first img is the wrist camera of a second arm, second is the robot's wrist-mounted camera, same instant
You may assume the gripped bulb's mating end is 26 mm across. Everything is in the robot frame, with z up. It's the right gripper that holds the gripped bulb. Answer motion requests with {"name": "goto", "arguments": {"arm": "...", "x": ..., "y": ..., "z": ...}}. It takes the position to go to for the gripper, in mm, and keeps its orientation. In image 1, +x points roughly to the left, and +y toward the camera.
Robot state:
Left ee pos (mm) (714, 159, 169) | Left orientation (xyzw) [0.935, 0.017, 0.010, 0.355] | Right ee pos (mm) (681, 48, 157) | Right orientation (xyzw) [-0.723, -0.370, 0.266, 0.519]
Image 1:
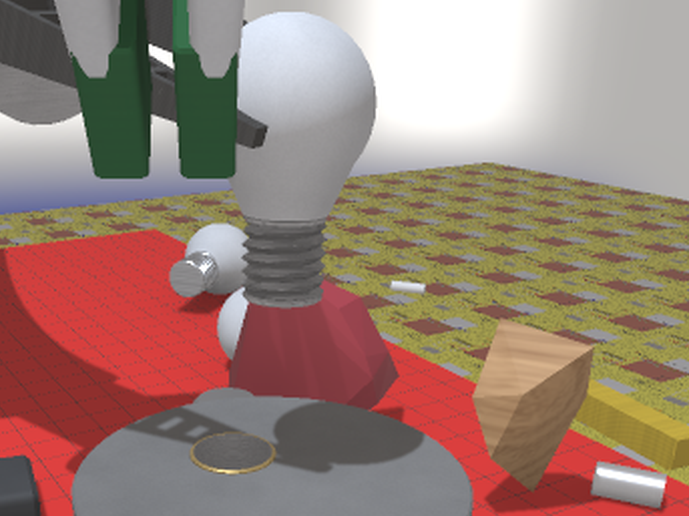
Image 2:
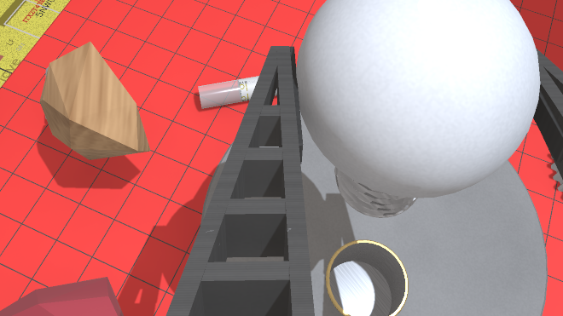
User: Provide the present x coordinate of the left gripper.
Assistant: 714 mm
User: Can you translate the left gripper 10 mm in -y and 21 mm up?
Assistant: {"name": "goto", "arguments": {"arm": "left", "x": 714, "y": 149, "z": 190}}
